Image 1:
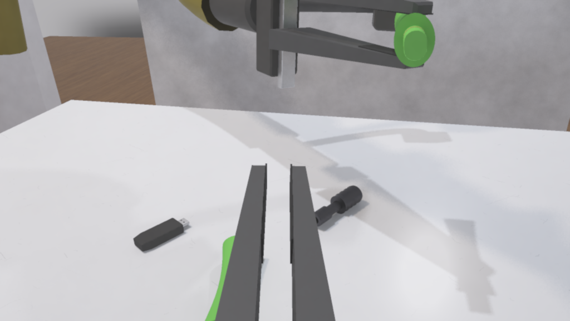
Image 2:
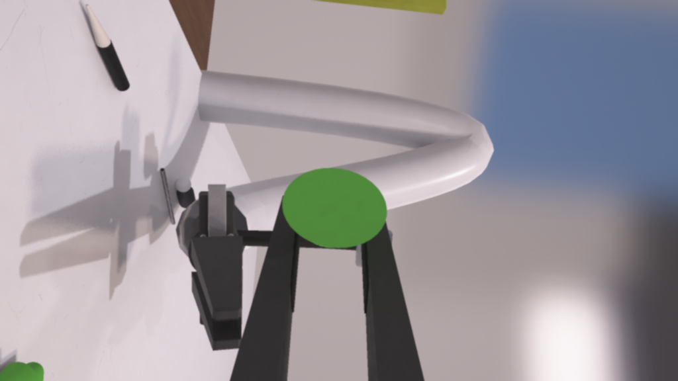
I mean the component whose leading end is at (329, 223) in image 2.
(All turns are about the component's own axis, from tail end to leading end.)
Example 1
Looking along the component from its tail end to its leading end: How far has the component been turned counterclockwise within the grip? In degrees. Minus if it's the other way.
-8
